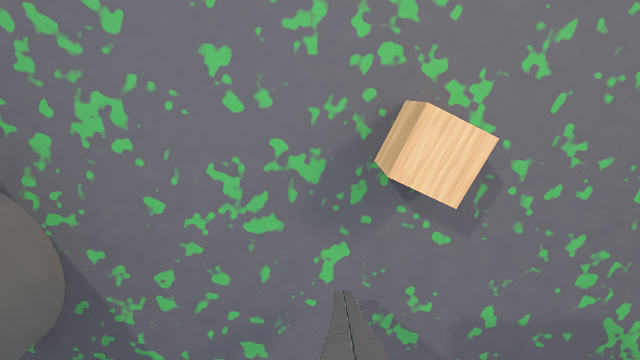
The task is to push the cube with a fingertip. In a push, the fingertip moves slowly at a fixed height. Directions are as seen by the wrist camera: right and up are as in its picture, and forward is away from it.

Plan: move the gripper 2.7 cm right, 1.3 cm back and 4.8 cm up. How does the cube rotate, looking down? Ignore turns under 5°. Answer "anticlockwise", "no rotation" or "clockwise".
no rotation

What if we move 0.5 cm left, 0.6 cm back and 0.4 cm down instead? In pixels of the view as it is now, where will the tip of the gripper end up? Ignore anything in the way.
(329, 315)

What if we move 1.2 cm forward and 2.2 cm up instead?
(340, 234)

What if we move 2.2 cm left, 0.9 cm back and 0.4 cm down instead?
(279, 320)
